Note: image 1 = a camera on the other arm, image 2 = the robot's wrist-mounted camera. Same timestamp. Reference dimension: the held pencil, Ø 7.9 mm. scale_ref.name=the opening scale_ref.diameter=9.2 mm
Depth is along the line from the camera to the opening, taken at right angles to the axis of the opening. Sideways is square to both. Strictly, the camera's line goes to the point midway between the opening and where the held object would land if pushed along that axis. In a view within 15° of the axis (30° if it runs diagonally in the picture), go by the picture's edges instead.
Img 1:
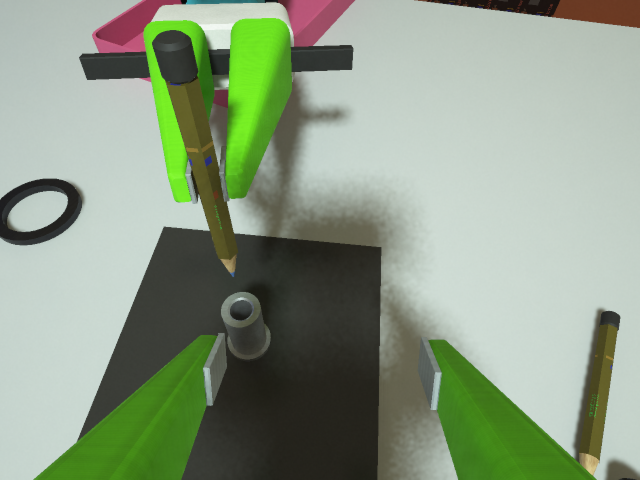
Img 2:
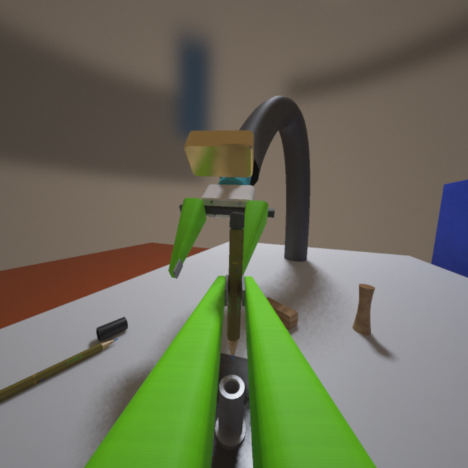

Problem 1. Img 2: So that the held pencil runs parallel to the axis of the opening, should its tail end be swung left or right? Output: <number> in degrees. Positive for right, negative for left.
0
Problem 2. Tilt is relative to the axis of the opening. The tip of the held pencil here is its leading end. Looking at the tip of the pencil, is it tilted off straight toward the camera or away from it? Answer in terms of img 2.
Away
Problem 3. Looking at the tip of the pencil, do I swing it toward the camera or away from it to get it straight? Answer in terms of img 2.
Toward
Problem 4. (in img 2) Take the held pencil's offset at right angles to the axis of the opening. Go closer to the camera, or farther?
Farther.
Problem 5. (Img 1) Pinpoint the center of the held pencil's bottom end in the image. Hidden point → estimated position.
(233, 275)
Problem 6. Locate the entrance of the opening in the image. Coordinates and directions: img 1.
(240, 309)
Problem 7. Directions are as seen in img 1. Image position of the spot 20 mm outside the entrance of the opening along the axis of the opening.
(233, 284)
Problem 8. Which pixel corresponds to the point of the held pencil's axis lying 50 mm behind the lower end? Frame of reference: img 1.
(207, 175)
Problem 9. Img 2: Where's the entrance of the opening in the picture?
(231, 385)
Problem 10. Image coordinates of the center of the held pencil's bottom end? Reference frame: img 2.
(232, 359)
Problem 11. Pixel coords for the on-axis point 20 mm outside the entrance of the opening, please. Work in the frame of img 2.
(232, 357)
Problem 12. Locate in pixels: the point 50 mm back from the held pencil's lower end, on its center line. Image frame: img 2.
(235, 281)
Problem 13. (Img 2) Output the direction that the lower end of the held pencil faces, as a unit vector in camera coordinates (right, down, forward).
[-0.03, 0.99, 0.16]
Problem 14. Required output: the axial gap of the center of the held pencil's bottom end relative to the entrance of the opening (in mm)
21.2 mm
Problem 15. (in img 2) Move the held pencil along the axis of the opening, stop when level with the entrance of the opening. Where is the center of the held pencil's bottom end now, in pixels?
(231, 390)
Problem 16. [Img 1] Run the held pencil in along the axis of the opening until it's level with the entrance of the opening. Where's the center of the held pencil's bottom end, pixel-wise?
(240, 302)
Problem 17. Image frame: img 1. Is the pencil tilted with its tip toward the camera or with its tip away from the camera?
It's tilted 2° with its tip toward the camera.
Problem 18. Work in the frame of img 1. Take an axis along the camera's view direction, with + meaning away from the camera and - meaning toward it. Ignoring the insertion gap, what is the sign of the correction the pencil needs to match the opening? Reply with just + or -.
-
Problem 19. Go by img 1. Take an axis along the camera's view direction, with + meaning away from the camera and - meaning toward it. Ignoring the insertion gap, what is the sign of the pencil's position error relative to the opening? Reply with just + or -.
+
